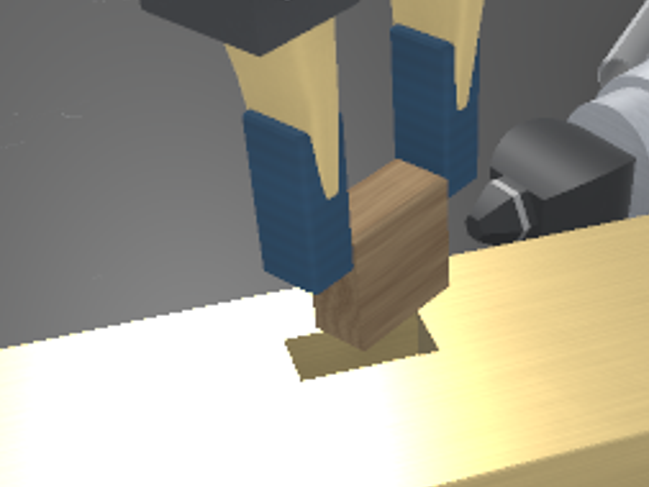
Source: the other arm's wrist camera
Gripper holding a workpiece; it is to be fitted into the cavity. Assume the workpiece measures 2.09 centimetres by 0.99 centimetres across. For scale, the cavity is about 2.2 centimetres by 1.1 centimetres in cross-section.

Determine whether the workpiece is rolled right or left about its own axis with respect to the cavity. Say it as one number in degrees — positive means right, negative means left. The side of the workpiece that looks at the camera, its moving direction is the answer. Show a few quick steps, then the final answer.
Across its leading end, its midline runs from [363, 299] to [405, 319]
Matched to the cavity, that would run from [376, 293] to [392, 325]
So it's rolled about 32° right
Answer: +32
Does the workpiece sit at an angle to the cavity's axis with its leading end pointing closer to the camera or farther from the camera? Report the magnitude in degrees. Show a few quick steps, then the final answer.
Leading end at [384, 309]
20 mm back along its center line: [376, 198]
If it were straight, that would be at [378, 198]
The difference has a component of 0.3 px closer to the camera
At about 3.71 px/mm, that's 0.3 / 3.71 = 0.1 mm
Its back end leans asin(0.1 / 20) = 0° that way
Answer: 0 deg
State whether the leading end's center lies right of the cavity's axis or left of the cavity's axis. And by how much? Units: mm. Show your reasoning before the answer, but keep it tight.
Leading end at [384, 309], cavity at [361, 345]
Gap along the axis ≈ 1.2 mm
Pushed straight in, it lands at [384, 315]
Its miss has a component of 25.6 px right
Scale that way ≈ 6.4 px/mm
Offset = 25.6 / 6.4 = 4.0 mm
Answer: 4.0 mm right
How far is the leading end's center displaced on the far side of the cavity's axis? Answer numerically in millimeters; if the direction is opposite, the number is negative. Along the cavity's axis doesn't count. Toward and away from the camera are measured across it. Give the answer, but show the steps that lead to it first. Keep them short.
Leading end at [384, 309], cavity at [361, 345]
Gap along the axis ≈ 1.2 mm
Pushed straight in, it lands at [384, 315]
Its miss has a component of 28.2 px farther from the camera
Scale that way ≈ 3.94 px/mm
Offset = 28.2 / 3.94 = 7.2 mm
Answer: +7.2
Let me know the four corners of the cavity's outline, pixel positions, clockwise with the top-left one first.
[282, 339], [417, 310], [440, 351], [301, 382]
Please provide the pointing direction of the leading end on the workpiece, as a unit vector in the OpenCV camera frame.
[0.00, 0.69, 0.73]
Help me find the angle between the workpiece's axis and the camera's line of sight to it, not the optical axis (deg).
53
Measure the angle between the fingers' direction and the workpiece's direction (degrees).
1
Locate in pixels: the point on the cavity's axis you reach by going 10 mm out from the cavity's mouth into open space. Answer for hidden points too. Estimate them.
[357, 292]
